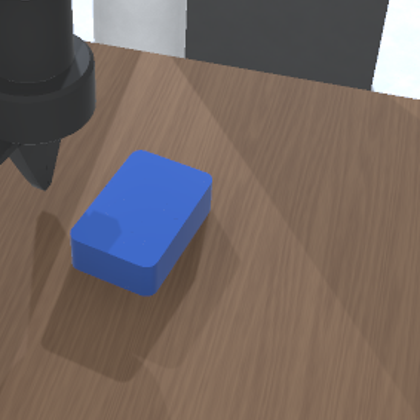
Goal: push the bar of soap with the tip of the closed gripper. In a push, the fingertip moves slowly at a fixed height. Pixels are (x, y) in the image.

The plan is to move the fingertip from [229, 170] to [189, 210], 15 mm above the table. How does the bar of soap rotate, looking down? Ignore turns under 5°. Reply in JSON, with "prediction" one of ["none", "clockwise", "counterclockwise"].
{"prediction": "clockwise"}
